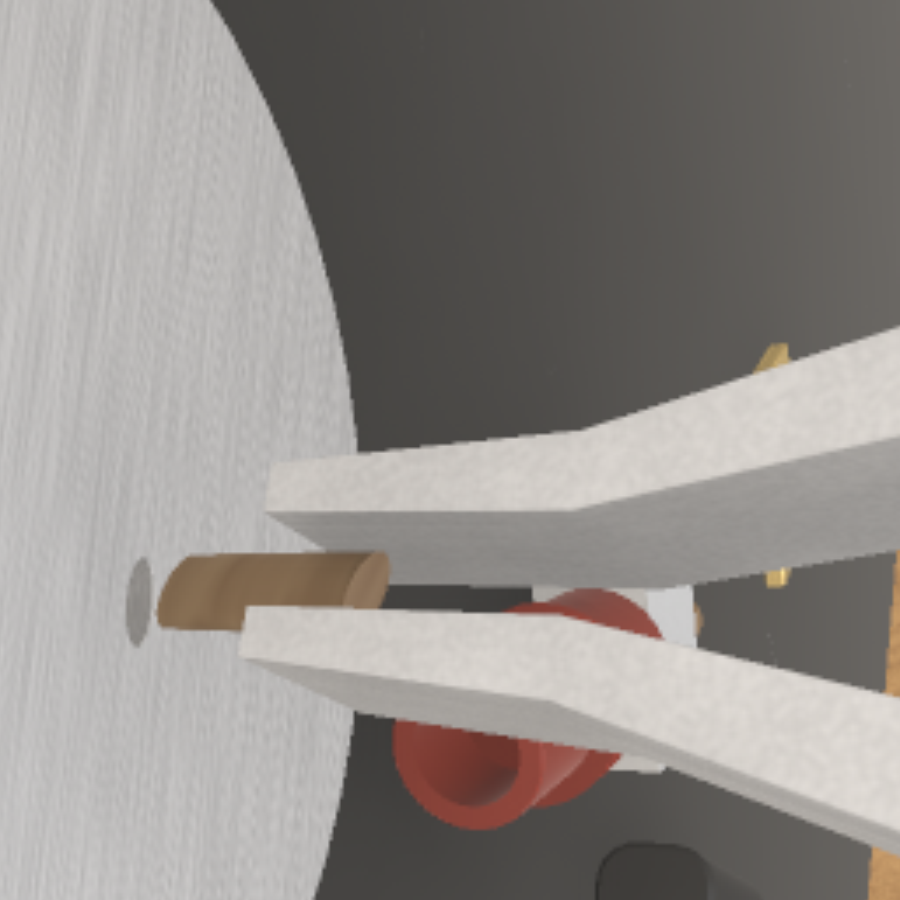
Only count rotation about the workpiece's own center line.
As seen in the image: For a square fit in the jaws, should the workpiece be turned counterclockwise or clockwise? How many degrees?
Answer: 20.8° counterclockwise
